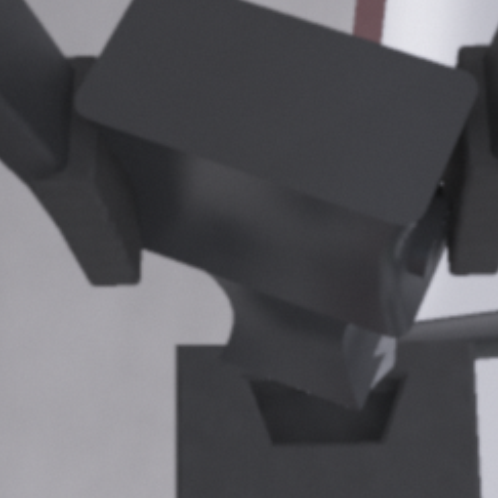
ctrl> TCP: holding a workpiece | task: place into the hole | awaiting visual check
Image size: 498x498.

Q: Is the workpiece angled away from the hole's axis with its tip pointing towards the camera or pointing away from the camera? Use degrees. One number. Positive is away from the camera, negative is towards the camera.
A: -6
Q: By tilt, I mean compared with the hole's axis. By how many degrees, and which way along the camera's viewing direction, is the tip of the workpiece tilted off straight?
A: 6° toward the camera
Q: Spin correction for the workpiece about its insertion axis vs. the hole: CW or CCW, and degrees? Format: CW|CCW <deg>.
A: CCW 24
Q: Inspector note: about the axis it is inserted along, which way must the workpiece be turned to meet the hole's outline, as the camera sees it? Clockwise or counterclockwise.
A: counterclockwise
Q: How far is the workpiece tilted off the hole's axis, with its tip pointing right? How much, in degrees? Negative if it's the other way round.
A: 2
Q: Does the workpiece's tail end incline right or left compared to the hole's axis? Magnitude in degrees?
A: left, 2°
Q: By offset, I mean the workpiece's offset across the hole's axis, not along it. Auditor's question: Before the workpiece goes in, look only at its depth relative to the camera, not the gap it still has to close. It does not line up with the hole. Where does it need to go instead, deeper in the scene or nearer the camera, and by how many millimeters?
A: Nearer the camera, 3 mm
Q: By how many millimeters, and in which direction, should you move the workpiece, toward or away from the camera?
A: 3 mm toward the camera
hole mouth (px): [325, 409]
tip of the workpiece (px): [312, 366]
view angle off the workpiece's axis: 28°
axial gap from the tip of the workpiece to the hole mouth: 17 mm
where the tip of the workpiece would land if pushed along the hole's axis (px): [314, 397]
